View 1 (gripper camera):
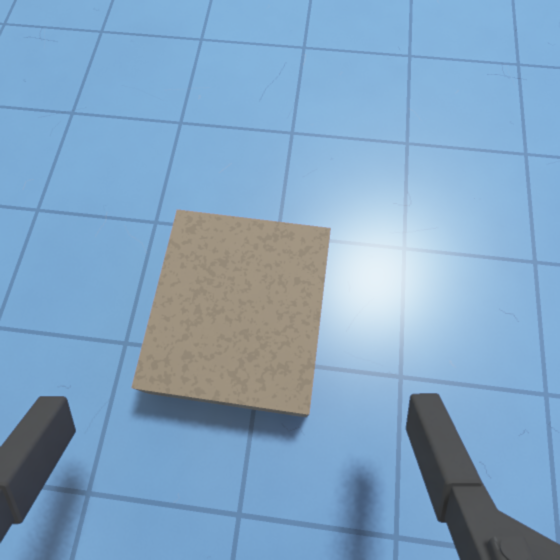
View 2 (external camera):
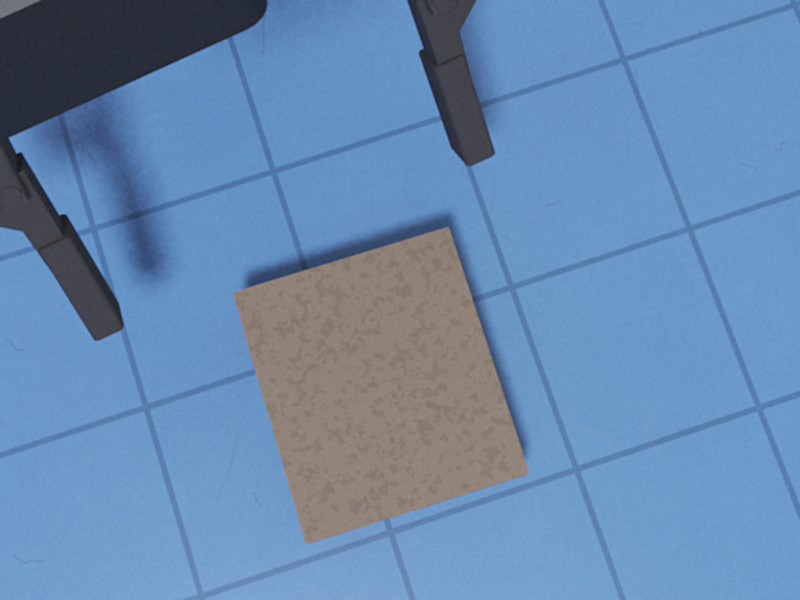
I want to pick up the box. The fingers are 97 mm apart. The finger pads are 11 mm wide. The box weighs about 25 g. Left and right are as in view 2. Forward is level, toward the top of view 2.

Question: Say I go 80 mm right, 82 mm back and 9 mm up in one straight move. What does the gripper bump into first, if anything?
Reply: Nothing
